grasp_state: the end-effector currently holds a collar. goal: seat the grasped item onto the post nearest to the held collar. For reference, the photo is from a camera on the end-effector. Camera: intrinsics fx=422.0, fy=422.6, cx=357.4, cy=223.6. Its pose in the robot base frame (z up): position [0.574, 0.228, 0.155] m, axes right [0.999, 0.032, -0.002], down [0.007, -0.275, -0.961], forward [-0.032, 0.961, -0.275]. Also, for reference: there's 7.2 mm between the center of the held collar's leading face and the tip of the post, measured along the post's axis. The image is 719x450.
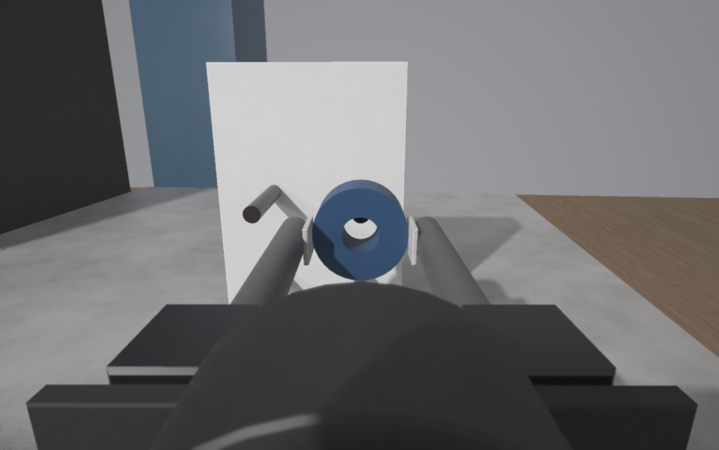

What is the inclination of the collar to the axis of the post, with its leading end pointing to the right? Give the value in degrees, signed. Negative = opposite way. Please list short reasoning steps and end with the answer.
Leading end at (360, 222)
20 mm back along its center line: (360, 234)
If it were straight, that would be at (360, 234)
The difference has a component of 0.3 px to the left
At about 2.25 px/mm, that's 0.3 / 2.25 = 0.1 mm
Its back end leans asin(0.1 / 20) = 0° that way
Answer: 0
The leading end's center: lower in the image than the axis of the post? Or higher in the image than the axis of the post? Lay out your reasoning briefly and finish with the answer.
Leading end at (360, 222), post at (360, 214)
Gap along the axis ≈ 7.2 mm
Pushed straight on, it lands at (360, 218)
Its miss has a component of 4.0 px toward the bottom of the picture
Scale that way ≈ 1.91 px/mm
Offset = 4.0 / 1.91 = 2.1 mm
Answer: Lower
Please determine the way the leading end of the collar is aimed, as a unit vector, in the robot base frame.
[-0.02, 1.00, 0.00]
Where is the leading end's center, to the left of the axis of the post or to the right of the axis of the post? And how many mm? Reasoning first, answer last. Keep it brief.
Leading end at (360, 222), post at (360, 214)
Gap along the axis ≈ 7.2 mm
Pushed straight on, it lands at (360, 218)
Its miss has a component of 0.2 px to the left
Scale that way ≈ 1.98 px/mm
Offset = 0.2 / 1.98 = 0.1 mm
Answer: Left, 0.1 mm
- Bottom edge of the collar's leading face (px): (360, 263)
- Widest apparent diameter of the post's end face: 18 px
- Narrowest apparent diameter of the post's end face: 18 px
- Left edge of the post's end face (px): (351, 214)
